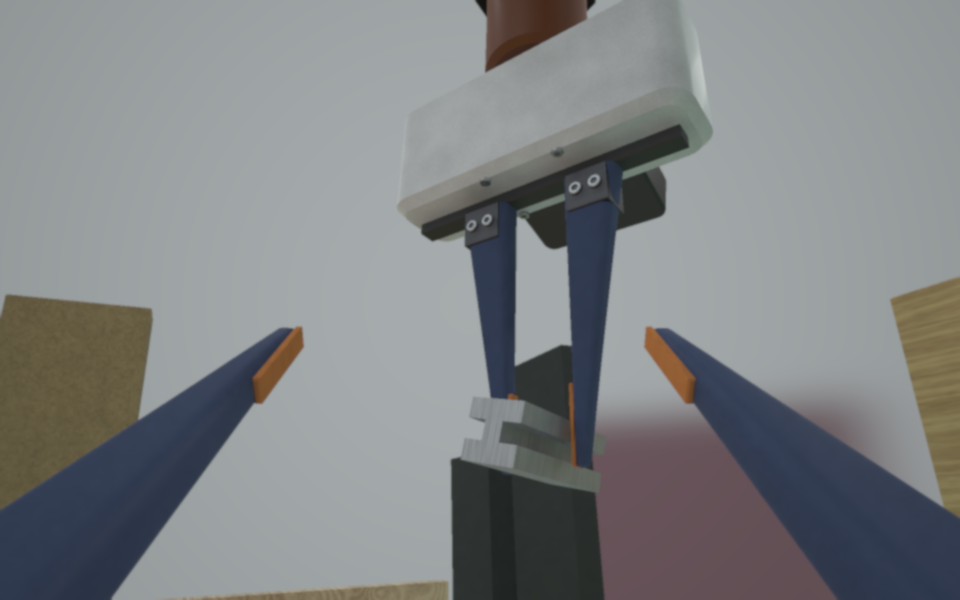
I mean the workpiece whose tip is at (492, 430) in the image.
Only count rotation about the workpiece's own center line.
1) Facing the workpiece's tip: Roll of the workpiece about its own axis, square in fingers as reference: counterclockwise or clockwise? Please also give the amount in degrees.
12° clockwise
